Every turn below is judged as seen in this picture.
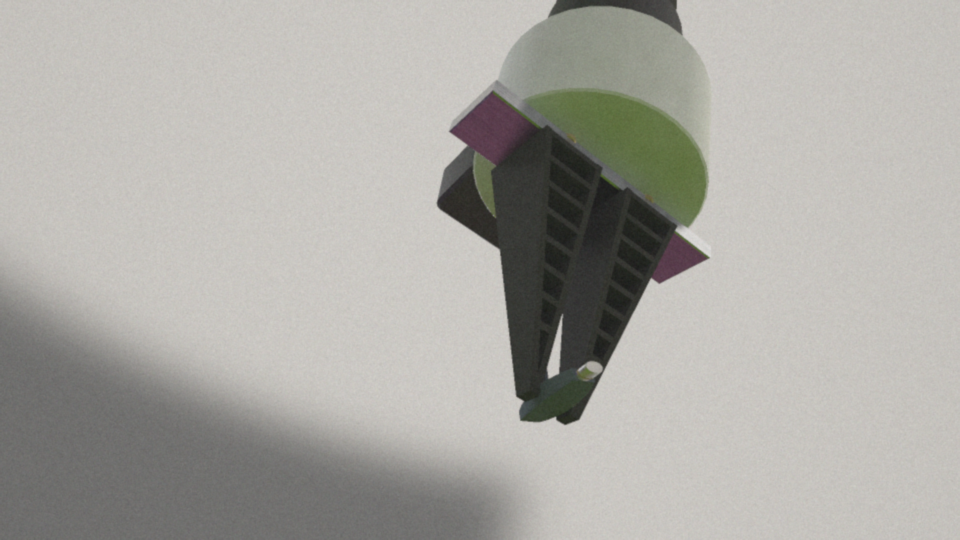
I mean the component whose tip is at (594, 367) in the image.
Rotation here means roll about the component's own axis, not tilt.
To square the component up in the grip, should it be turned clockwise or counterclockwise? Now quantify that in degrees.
18 degrees clockwise

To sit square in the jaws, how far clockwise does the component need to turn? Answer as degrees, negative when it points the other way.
18
